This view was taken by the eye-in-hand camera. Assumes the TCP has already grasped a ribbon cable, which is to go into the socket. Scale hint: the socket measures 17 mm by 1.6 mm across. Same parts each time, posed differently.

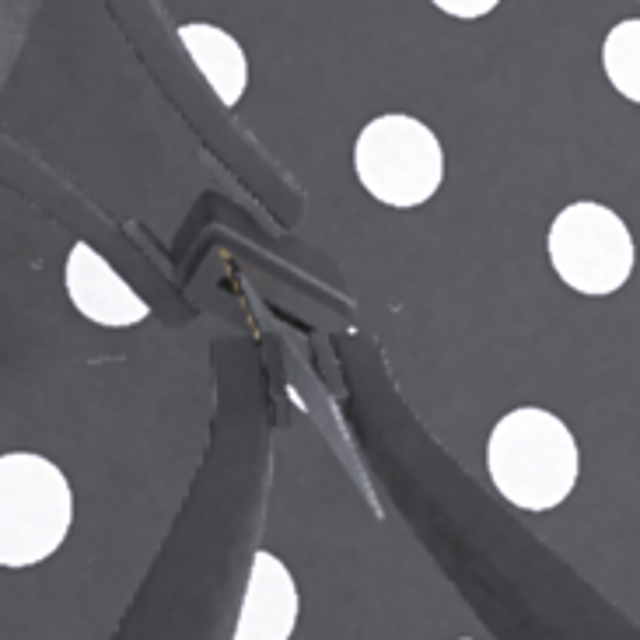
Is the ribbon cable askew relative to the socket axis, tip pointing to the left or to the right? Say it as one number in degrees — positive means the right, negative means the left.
-10.7

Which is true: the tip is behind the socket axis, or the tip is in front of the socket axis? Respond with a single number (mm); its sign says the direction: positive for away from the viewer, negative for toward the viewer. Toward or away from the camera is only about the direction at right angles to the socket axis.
-3

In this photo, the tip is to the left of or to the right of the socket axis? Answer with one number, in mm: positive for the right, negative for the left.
-3

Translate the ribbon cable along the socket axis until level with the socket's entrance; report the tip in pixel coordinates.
[242, 293]

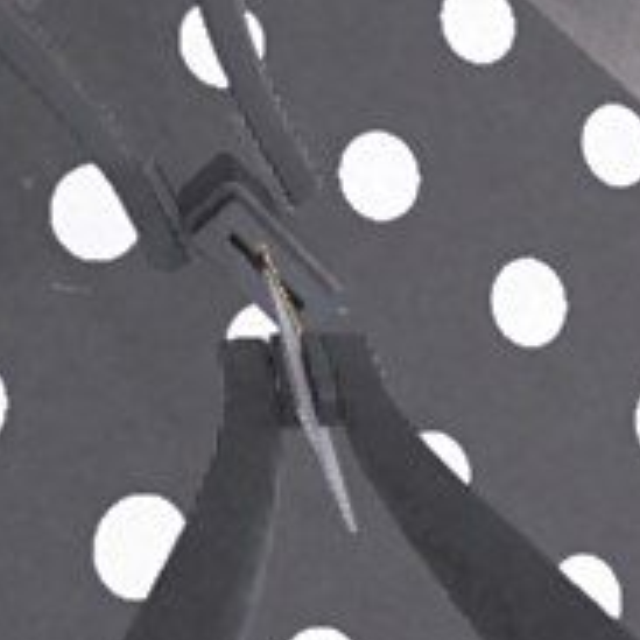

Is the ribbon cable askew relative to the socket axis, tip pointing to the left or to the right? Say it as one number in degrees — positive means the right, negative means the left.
0.3

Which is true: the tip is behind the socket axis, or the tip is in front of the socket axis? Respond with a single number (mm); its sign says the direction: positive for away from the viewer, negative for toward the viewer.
-2

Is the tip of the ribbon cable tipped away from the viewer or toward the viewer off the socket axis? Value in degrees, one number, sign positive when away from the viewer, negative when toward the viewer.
-1.0

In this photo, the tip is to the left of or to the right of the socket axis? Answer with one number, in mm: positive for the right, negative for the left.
1

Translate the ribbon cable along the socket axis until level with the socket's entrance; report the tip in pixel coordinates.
[270, 261]

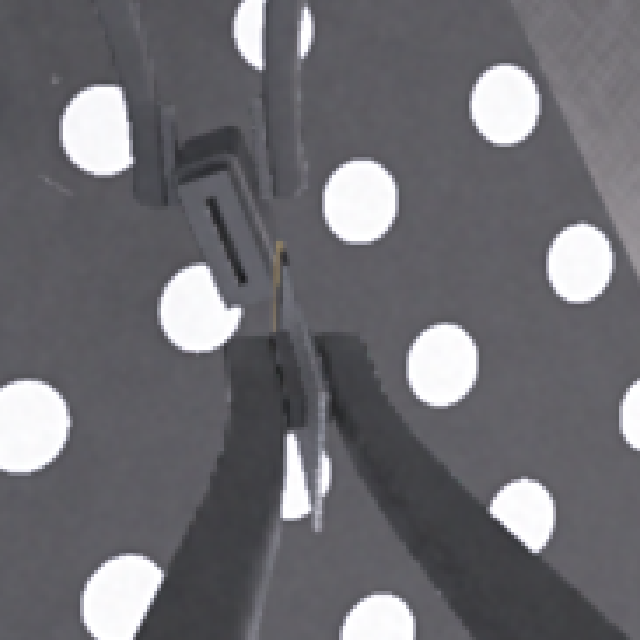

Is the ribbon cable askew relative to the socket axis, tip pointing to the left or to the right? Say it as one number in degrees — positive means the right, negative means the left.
-5.9

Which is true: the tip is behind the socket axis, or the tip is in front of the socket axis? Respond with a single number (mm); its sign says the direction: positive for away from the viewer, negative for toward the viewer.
-5

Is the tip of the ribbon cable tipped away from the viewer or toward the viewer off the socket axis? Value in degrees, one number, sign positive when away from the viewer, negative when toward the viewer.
3.2

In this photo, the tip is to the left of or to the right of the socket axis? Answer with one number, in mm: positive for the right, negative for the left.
9

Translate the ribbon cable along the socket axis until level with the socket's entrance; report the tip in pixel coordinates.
[279, 222]

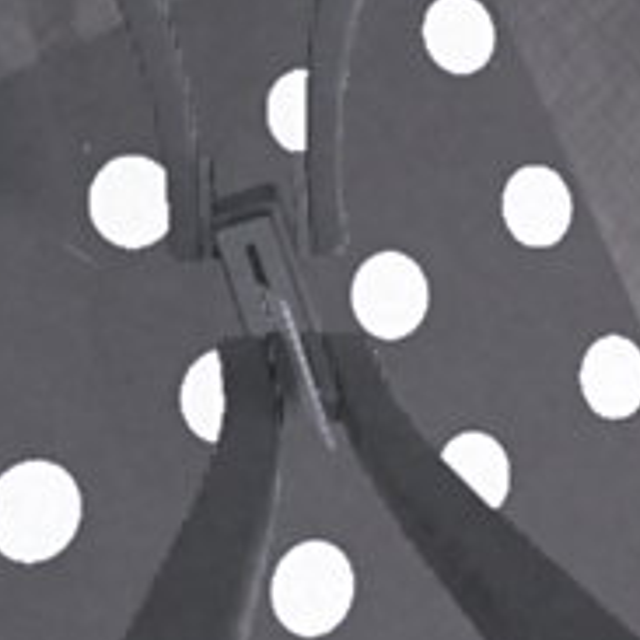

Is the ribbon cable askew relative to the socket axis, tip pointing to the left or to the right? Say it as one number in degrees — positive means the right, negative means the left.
-3.4

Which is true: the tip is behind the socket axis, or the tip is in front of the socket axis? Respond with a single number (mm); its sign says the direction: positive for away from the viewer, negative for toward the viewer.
1

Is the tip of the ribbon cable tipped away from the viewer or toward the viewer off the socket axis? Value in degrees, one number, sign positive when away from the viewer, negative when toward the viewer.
13.5

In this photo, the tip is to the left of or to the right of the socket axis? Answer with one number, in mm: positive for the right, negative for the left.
3

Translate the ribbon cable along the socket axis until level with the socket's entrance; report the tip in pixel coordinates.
[281, 297]

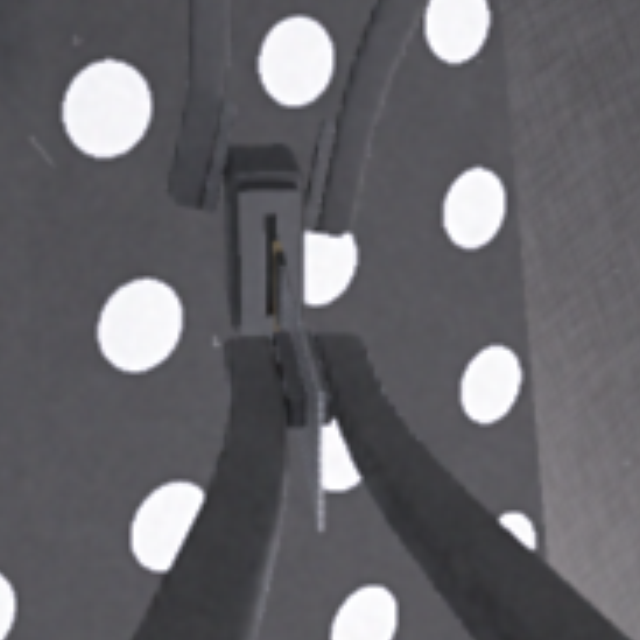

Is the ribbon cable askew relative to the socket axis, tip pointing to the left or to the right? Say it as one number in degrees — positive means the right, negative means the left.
0.0

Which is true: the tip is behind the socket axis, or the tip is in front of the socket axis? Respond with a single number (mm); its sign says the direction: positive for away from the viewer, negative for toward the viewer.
0

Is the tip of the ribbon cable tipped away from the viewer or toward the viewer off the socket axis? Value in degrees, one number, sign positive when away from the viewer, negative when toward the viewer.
0.0

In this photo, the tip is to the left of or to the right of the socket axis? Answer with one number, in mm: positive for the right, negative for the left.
0

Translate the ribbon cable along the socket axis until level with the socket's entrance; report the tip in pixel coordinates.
[270, 265]

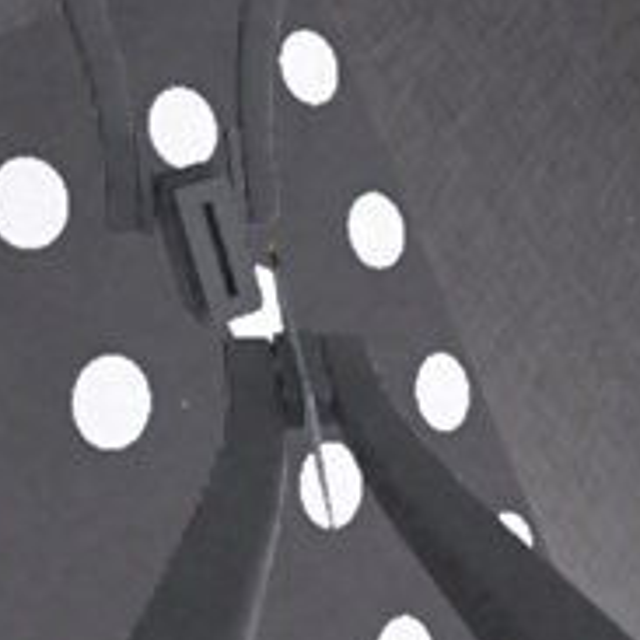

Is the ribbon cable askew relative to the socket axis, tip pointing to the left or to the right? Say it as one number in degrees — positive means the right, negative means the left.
8.7

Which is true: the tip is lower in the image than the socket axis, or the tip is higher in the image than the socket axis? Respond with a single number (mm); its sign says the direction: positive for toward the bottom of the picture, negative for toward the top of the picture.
3

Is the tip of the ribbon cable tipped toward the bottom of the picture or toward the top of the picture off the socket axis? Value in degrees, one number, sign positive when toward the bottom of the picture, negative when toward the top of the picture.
-13.0

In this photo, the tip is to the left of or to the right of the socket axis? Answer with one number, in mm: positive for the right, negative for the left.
3

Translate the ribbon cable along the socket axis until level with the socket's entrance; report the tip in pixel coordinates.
[234, 267]

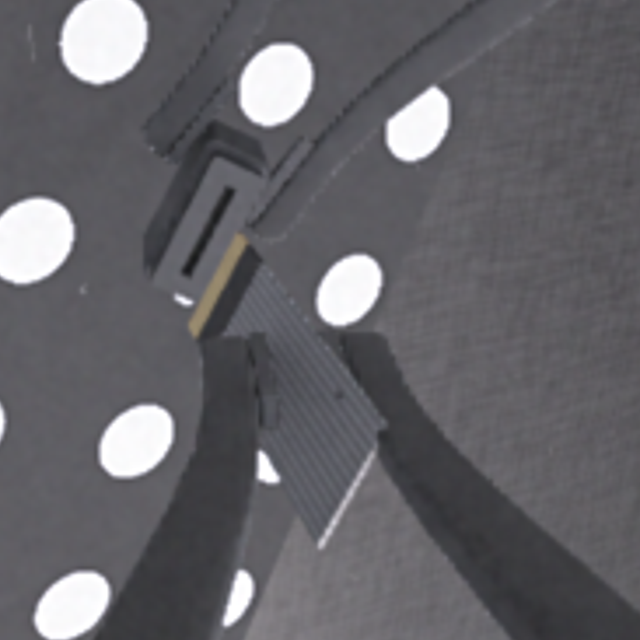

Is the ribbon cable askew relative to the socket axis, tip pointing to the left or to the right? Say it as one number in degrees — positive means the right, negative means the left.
-13.8

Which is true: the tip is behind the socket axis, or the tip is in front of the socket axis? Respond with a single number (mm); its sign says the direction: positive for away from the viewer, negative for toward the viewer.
0

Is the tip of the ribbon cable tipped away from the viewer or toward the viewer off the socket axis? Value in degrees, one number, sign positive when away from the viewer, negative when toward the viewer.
-10.4

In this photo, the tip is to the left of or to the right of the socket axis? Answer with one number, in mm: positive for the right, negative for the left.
0

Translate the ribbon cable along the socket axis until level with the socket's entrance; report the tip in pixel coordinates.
[208, 232]

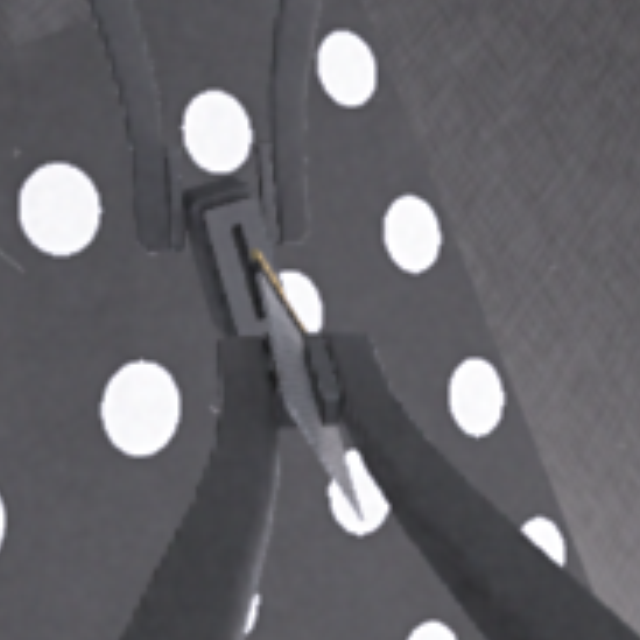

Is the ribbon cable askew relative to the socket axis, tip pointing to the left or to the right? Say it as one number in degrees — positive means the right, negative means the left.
6.7

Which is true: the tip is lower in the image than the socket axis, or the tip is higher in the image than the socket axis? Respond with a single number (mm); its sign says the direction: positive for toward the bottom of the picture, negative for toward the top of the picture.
-2

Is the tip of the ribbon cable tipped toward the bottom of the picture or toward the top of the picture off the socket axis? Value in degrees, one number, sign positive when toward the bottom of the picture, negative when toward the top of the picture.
-11.0

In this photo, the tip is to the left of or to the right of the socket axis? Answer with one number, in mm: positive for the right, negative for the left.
-1

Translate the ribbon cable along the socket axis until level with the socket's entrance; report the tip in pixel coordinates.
[245, 263]
